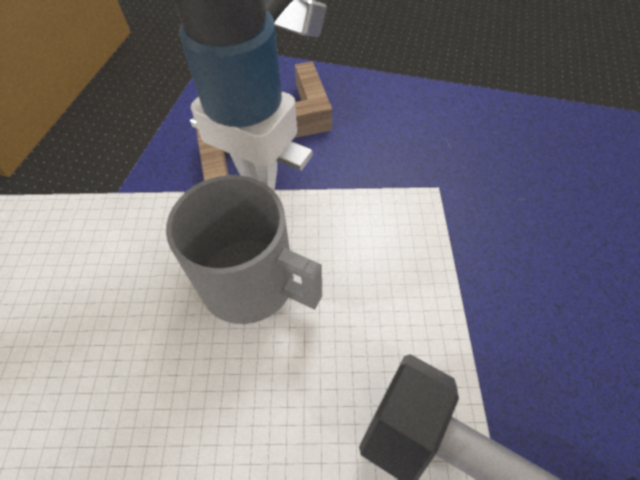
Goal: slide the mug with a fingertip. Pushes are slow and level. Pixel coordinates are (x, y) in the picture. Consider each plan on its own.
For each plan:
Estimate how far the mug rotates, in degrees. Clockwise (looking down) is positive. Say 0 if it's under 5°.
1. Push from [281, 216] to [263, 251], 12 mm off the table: 0
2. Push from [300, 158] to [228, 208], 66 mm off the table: -18
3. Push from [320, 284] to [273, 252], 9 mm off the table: -31
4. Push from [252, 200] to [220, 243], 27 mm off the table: -24
